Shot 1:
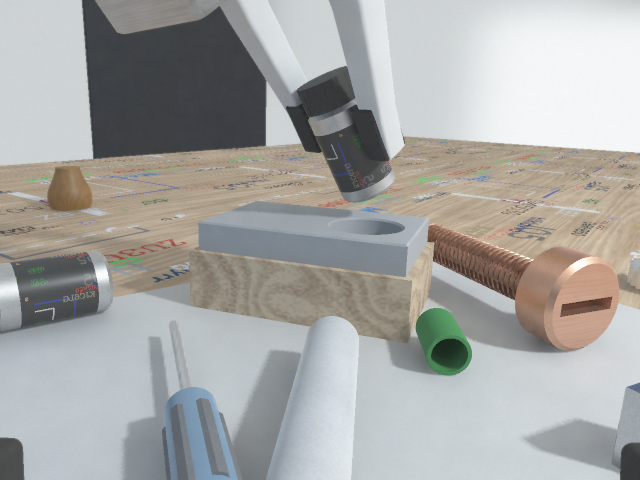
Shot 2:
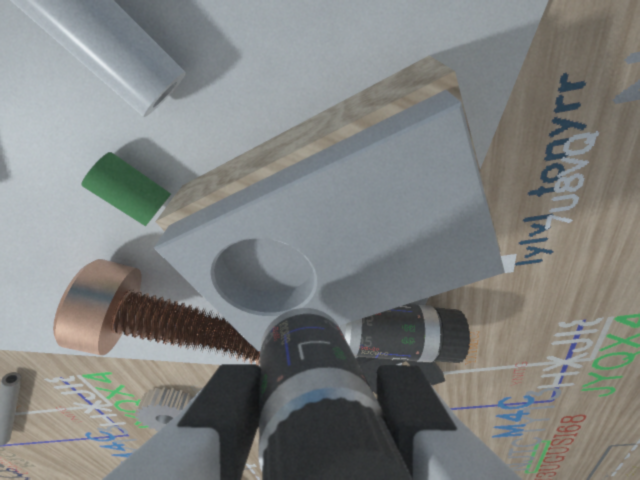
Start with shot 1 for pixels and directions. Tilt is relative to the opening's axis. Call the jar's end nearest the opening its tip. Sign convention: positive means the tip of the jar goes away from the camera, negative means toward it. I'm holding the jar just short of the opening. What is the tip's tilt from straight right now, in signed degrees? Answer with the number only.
12.8

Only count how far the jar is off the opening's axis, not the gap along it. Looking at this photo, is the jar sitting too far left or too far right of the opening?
It's sitting too far right.

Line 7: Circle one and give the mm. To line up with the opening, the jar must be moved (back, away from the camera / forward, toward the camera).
Forward, toward the camera, 19.9 mm

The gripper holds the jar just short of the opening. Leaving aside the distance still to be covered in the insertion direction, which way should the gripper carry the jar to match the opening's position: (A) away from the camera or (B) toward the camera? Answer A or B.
B

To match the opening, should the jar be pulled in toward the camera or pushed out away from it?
Pulled in

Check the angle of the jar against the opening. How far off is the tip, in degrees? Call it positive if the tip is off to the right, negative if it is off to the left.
+24.6°
